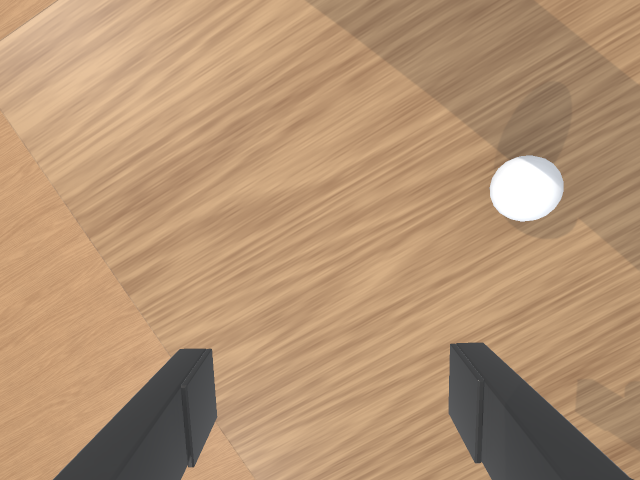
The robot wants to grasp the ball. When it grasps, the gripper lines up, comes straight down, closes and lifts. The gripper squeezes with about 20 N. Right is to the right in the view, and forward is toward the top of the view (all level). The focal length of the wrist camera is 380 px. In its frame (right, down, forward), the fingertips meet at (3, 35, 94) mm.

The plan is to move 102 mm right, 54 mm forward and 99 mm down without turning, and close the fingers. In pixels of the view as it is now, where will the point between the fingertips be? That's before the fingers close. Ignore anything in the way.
(542, 169)

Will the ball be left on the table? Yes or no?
No

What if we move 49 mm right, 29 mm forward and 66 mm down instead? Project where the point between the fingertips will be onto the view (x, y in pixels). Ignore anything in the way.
(450, 229)

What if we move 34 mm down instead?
(329, 328)
